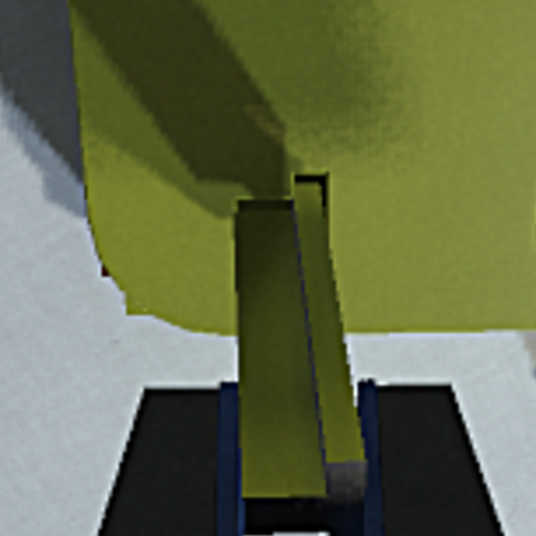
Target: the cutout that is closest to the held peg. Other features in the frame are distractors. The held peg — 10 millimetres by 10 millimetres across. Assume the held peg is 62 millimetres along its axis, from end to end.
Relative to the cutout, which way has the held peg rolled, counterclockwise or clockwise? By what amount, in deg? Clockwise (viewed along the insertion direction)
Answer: 0°
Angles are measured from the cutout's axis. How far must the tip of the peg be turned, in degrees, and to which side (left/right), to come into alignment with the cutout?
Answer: 2 degrees, right
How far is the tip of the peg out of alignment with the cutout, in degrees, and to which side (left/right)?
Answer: 2 degrees, left
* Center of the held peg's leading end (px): (276, 225)
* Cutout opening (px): (281, 217)
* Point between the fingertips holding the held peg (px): (298, 417)
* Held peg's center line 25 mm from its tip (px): (285, 319)
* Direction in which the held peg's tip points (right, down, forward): [-0.06, -0.53, 0.85]
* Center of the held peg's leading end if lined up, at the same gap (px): (281, 228)
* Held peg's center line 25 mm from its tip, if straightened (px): (278, 319)
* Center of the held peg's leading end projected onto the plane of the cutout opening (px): (276, 214)
